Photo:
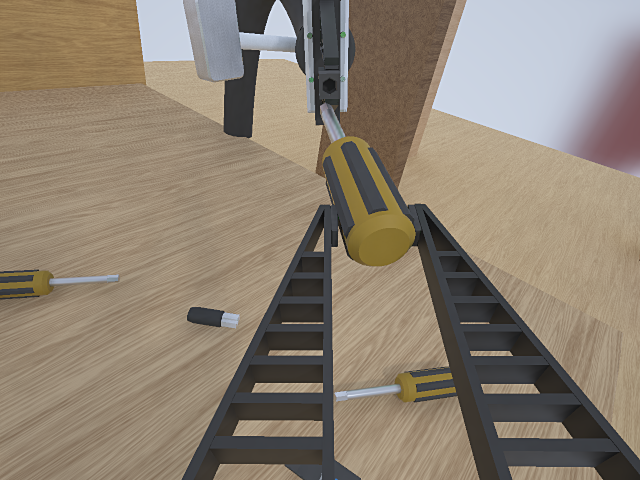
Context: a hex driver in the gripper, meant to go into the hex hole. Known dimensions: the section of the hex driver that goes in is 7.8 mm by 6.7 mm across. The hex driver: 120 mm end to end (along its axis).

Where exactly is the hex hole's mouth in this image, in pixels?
[329, 86]
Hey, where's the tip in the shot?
[325, 108]
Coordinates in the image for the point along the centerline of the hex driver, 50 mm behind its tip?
[342, 149]
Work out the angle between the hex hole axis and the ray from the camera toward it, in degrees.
10 deg
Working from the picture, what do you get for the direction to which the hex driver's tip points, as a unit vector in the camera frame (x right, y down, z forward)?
[-0.15, -0.66, 0.74]
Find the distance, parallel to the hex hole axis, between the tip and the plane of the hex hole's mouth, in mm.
Hard to tell when looking along the axis: about 0 to 21 mm. A side view would help.
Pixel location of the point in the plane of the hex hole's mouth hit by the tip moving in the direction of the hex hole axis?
[325, 108]
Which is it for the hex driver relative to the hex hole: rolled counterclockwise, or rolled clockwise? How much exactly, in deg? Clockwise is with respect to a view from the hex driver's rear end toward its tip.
0 deg
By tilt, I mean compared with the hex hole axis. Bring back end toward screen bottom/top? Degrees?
Toward screen top, 8°
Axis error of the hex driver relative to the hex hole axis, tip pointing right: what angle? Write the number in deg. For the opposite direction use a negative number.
-8
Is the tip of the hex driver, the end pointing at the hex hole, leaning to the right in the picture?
No
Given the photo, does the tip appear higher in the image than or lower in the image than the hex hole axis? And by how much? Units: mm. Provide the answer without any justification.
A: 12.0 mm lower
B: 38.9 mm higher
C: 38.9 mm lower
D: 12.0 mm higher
A
